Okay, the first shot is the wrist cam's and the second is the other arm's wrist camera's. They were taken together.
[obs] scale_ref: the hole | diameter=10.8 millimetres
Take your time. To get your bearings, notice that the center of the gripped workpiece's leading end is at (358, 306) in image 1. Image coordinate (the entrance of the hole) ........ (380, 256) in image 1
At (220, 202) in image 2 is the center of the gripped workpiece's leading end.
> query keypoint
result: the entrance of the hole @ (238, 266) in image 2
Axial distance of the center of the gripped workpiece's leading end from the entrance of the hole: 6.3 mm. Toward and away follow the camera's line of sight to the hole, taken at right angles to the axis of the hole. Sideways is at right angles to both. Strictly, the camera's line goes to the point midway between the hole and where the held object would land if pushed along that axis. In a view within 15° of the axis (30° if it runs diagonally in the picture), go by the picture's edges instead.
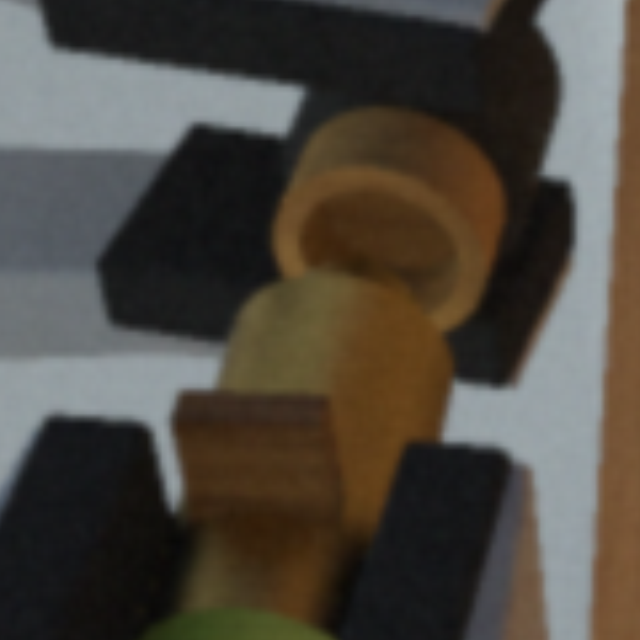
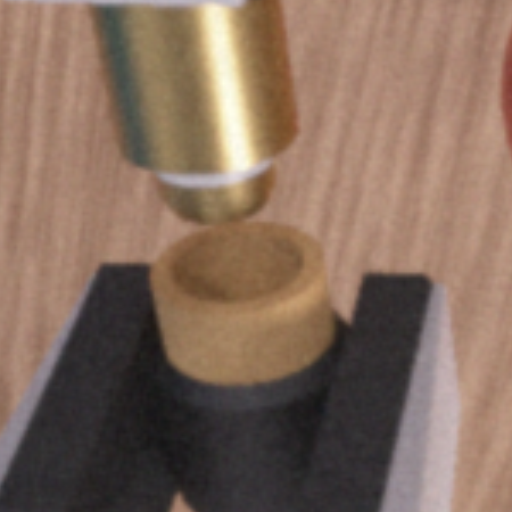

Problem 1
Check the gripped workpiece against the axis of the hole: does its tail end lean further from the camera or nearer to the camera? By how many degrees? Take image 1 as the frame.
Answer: nearer, 2°
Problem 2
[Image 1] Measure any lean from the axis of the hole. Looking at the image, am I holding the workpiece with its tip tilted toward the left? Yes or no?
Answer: Yes
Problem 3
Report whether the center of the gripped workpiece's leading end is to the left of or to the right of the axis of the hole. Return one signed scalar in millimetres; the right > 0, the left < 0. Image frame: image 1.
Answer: 0
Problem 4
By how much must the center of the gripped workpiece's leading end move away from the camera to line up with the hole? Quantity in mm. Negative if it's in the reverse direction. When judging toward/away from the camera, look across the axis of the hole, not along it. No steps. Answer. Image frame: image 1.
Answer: 0
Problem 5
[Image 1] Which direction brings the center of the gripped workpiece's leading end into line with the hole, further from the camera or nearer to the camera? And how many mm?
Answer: 0 mm
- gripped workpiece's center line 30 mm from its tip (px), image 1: (273, 621)
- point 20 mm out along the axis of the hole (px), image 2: (199, 49)
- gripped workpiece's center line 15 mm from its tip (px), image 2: (191, 29)
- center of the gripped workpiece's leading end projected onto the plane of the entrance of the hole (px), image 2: (232, 266)
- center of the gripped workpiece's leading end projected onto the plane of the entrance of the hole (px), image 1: (379, 250)
